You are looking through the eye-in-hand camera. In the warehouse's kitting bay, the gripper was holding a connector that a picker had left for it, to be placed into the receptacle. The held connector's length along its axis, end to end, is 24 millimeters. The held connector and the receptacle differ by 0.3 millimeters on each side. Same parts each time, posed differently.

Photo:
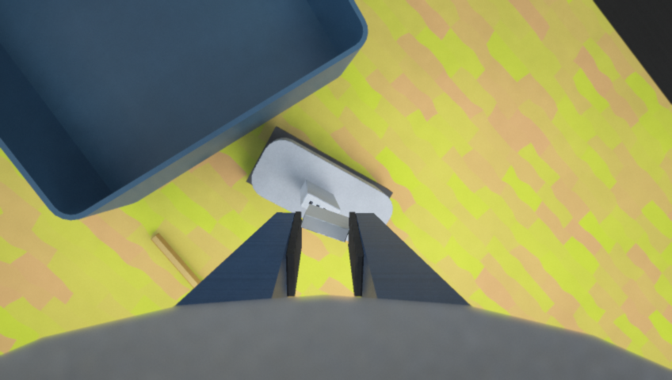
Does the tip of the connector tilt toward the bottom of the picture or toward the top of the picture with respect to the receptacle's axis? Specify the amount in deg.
2° down
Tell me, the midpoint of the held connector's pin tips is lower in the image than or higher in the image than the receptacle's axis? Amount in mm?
5.2 mm higher
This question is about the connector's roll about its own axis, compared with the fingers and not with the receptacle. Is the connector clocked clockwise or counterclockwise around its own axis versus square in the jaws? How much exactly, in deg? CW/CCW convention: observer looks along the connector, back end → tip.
18° clockwise
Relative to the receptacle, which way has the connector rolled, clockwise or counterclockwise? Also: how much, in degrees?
11° counterclockwise
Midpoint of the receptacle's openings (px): (320, 208)
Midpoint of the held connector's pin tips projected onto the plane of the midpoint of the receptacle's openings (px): (323, 197)
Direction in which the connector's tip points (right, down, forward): [0.03, -0.16, 0.99]

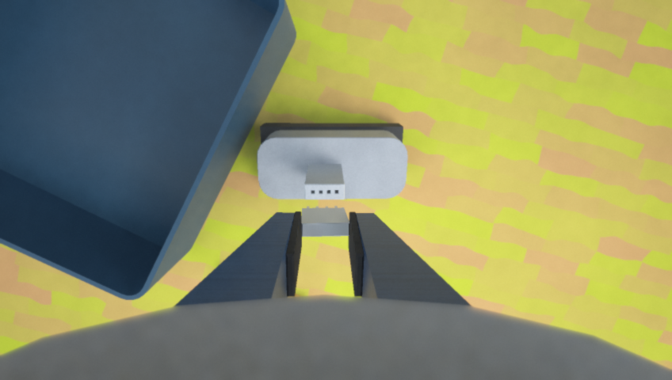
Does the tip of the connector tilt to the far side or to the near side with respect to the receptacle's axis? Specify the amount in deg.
4° to the far side
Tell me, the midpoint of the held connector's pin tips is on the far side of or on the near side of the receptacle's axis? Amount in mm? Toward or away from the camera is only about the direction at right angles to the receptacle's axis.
1.7 mm to the near side
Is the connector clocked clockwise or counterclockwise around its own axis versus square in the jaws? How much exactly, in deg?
0°
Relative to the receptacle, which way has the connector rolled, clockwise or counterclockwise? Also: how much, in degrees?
1° clockwise
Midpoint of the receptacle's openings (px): (324, 192)
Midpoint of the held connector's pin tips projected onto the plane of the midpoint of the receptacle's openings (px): (322, 188)
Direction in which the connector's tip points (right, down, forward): [-0.09, -0.24, 0.97]

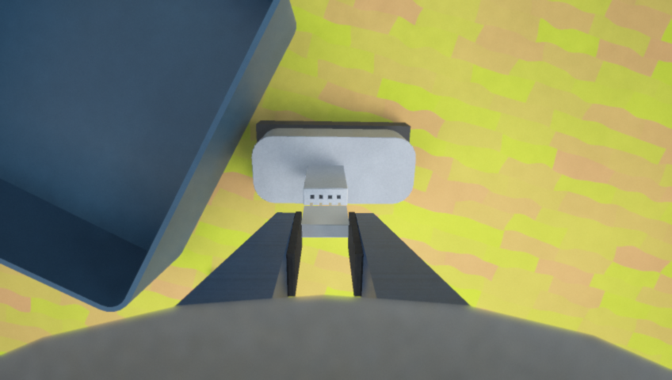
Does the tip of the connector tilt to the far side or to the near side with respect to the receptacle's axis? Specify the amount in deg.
0°
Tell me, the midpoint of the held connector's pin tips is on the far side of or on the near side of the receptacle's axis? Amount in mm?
0.0 mm
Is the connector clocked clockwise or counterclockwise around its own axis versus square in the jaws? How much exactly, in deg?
0°
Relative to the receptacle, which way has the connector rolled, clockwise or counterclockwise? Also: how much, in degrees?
0°
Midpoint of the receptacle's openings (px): (325, 197)
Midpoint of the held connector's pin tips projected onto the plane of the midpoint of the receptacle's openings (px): (325, 197)
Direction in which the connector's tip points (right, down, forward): [-0.02, -0.32, 0.95]
